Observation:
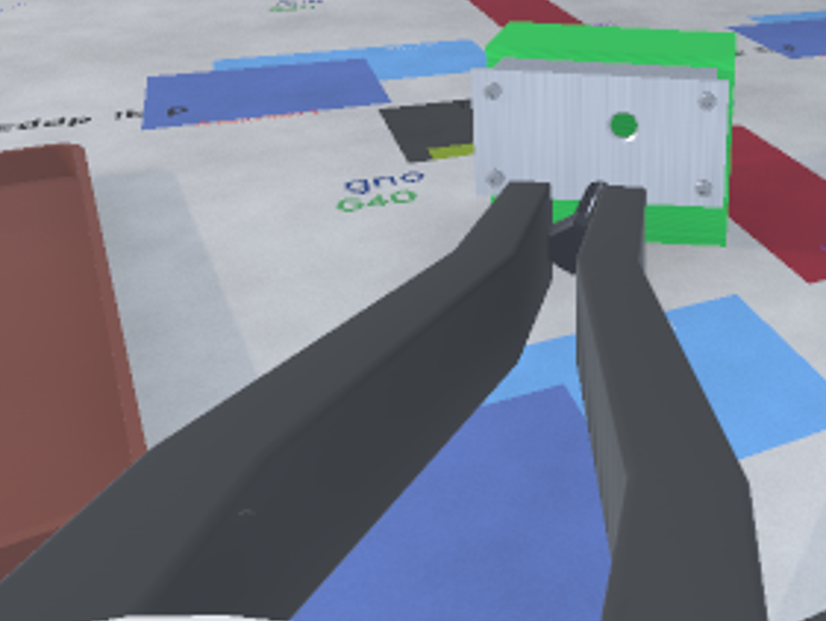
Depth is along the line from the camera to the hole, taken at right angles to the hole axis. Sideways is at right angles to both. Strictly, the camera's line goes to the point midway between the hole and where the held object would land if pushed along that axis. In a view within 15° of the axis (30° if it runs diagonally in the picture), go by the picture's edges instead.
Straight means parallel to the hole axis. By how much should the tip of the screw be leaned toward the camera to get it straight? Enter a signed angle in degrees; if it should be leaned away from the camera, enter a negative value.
5°
